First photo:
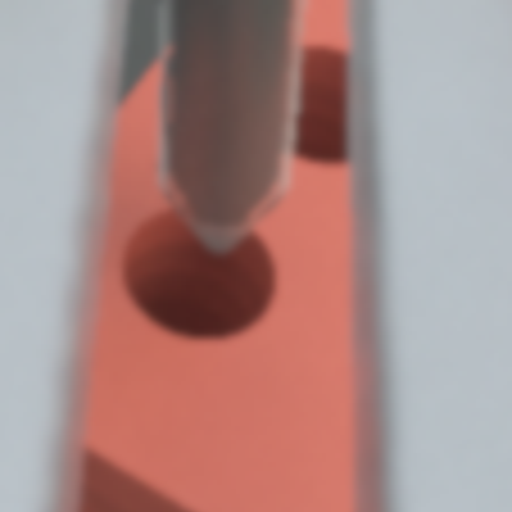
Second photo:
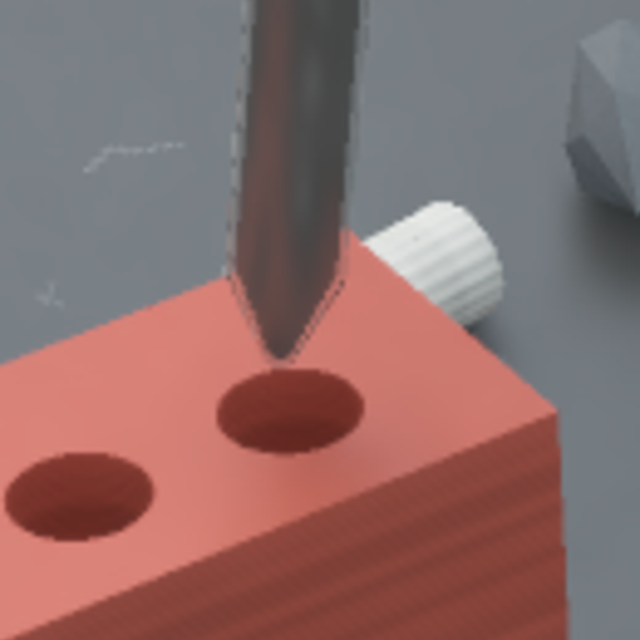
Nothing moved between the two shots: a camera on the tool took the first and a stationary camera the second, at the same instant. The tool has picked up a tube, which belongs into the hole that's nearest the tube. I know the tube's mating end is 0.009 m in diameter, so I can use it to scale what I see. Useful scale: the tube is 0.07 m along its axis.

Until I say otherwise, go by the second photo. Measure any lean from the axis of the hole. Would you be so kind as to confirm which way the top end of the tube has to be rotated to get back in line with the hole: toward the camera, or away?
Away
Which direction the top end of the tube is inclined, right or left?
It is inclined to the right.
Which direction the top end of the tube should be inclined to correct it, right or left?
It should be inclined to the left.
